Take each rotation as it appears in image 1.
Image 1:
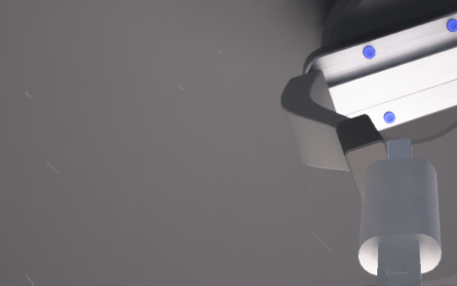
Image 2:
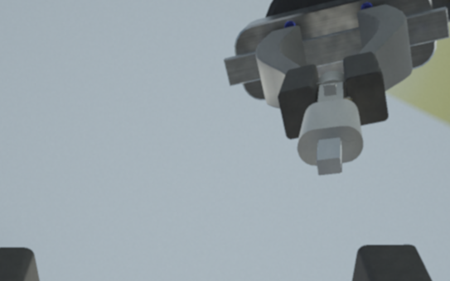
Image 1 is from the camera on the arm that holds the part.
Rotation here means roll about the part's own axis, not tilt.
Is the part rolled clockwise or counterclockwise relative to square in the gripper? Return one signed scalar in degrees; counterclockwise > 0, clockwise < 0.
4
